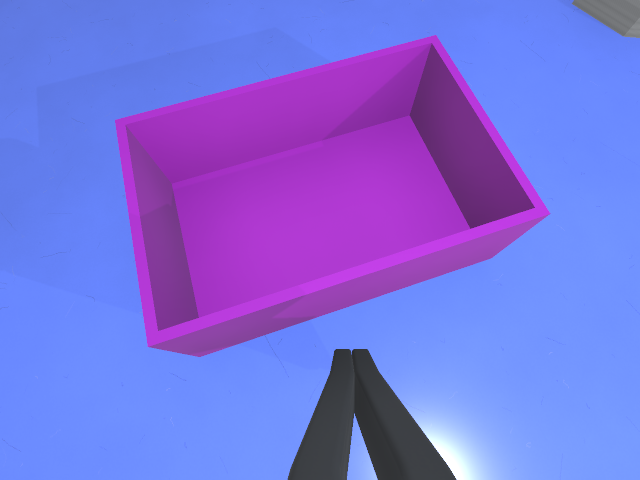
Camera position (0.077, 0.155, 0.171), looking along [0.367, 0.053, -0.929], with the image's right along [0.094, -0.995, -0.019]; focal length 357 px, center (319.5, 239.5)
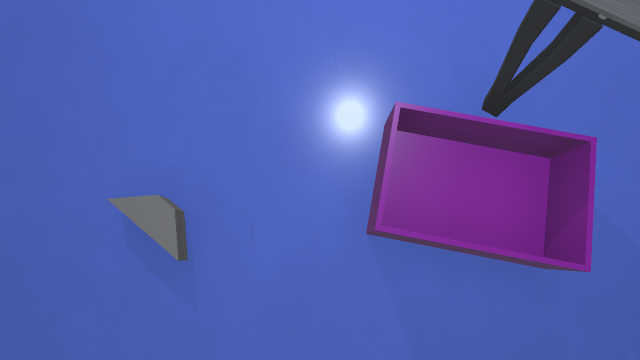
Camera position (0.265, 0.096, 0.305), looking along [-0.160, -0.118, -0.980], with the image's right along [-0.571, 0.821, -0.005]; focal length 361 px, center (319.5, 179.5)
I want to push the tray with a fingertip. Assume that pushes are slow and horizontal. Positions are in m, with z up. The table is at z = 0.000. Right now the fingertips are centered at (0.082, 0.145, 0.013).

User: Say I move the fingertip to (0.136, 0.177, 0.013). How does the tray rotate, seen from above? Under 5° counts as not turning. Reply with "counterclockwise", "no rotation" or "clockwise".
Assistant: clockwise

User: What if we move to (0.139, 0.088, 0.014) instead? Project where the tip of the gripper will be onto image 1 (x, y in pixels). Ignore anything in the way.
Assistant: (483, 253)

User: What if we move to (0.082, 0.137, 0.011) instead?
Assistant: (372, 373)
